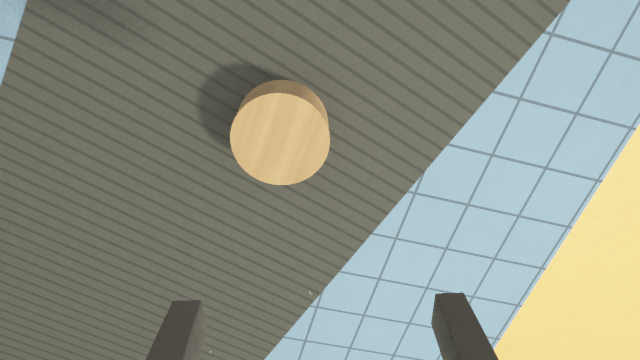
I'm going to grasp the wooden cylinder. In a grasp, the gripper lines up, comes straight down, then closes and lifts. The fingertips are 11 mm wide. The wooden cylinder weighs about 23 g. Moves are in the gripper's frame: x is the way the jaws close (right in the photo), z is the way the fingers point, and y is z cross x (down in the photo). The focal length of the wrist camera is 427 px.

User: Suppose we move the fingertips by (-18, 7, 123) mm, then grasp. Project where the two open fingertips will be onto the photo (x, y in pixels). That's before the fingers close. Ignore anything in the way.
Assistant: (223, 144) and (335, 141)

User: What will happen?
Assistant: It's held firmly, and lifts cleanly.

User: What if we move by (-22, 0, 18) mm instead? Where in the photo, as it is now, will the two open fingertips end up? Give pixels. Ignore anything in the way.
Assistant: (140, 269) and (339, 264)

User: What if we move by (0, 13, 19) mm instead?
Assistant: (224, 298) and (412, 293)

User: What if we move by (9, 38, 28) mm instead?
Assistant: (262, 334) and (425, 329)
